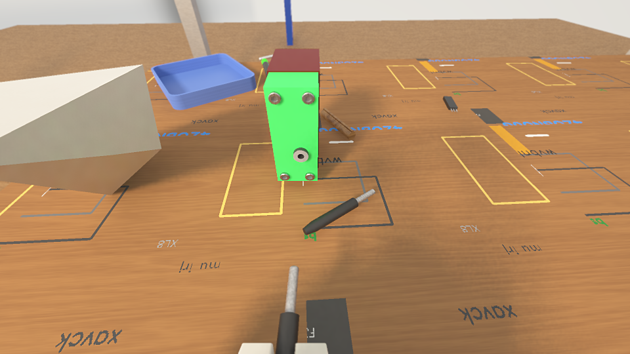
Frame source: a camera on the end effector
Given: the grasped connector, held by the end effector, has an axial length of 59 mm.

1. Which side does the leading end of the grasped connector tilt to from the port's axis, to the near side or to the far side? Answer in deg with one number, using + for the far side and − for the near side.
-1

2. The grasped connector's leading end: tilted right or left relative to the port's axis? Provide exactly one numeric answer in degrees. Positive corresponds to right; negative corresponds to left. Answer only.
2
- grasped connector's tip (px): (294, 266)
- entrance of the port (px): (300, 156)
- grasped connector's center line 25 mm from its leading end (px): (287, 337)
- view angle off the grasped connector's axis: 67°
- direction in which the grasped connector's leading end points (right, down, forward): [0.03, -0.71, 0.70]
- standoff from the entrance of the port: 73.2 mm
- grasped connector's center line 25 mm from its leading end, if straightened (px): (289, 337)
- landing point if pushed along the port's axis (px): (301, 156)
